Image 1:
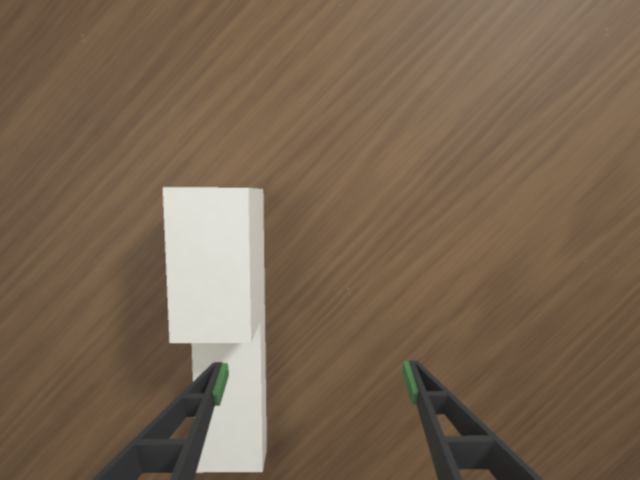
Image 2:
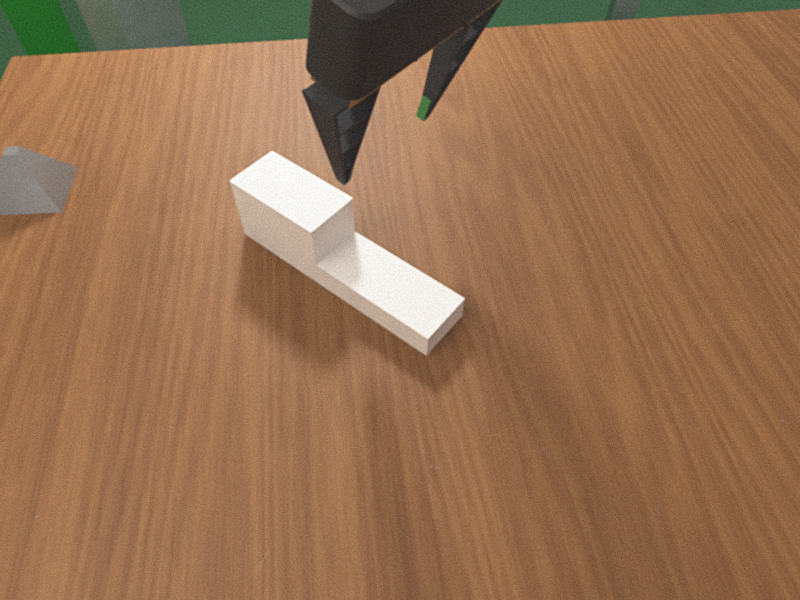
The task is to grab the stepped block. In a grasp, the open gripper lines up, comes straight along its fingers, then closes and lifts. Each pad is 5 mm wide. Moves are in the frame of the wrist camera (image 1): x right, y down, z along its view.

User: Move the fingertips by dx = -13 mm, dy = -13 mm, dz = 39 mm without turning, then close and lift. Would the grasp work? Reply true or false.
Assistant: false
